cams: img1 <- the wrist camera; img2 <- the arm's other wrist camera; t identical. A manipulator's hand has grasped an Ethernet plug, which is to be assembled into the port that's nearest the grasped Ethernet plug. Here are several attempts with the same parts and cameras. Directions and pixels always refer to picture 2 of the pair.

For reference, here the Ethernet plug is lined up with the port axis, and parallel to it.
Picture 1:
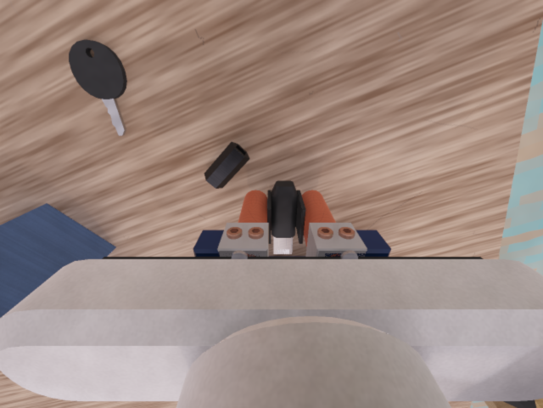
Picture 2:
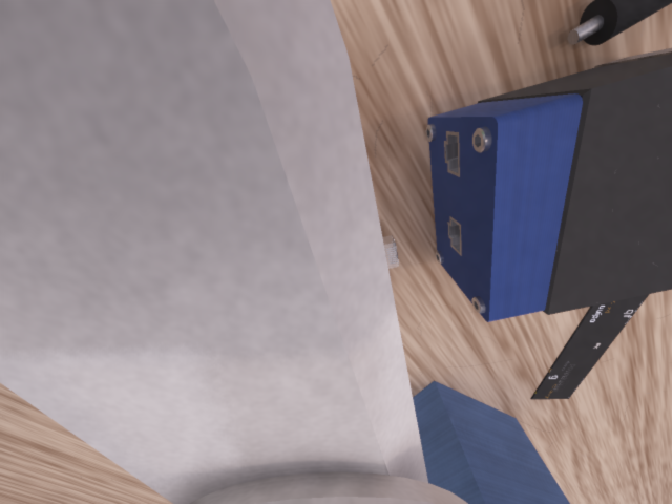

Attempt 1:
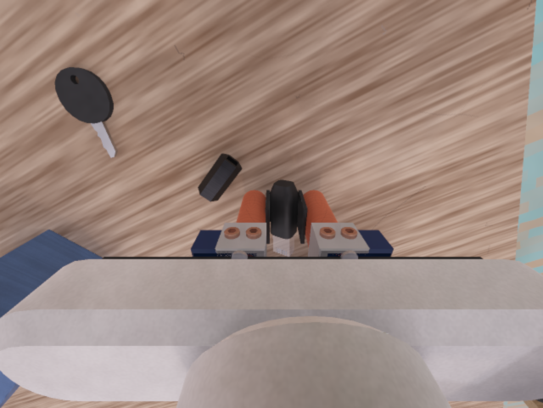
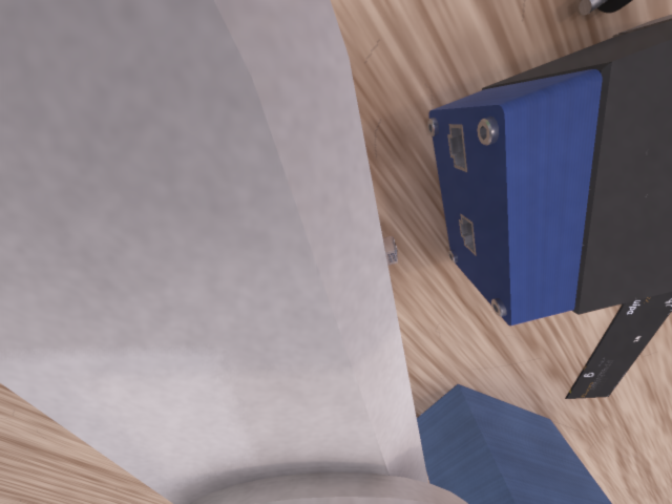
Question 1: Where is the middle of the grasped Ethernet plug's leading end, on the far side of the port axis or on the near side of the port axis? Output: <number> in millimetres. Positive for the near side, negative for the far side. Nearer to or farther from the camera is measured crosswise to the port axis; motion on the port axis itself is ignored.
-4
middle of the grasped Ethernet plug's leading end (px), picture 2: [395, 249]
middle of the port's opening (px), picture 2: [468, 234]
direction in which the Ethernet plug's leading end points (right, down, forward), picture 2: [0.96, -0.25, -0.11]

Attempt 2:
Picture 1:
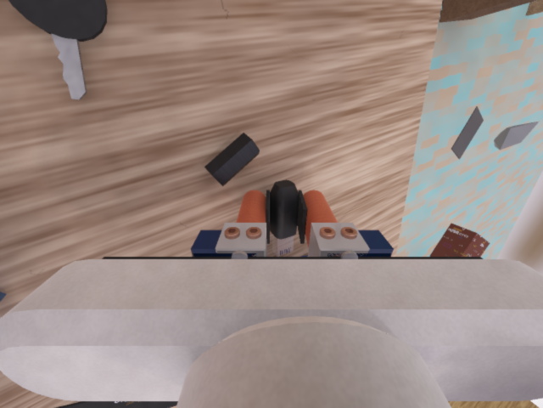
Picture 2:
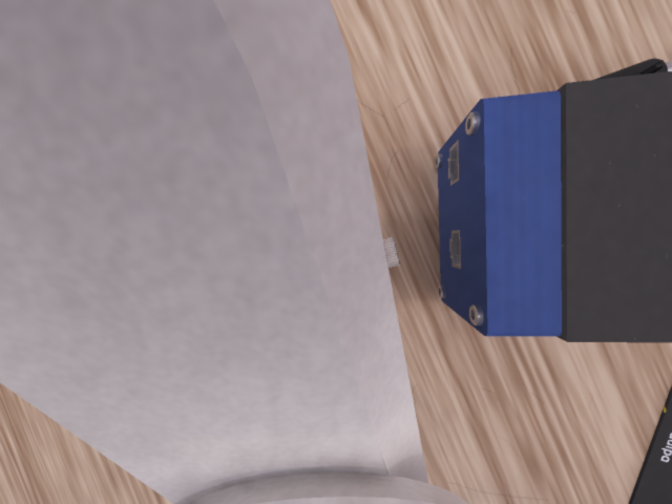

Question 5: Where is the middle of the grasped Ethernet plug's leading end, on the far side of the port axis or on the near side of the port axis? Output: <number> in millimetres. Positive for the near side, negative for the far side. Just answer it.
-5
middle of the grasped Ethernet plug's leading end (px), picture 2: [395, 250]
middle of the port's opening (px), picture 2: [456, 249]
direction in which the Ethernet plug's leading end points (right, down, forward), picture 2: [0.97, -0.24, -0.09]
